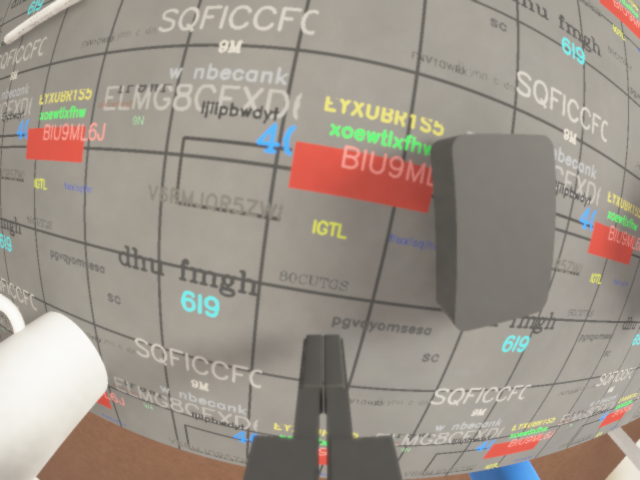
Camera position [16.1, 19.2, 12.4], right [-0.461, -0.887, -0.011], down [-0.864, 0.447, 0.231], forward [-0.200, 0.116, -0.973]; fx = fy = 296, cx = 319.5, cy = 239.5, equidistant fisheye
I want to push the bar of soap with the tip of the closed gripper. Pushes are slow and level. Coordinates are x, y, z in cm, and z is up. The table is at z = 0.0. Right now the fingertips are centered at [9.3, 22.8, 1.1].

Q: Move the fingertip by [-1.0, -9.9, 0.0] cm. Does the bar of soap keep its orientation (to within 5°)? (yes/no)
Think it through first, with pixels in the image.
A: The push goes from [323, 348] to [518, 267].
In the image, it goes mostly right.
The center of mass is at [497, 229].
The push's line passes below the center of mass.
Pushing right, below the center of mass, turns it counterclockwise.
Answer: no
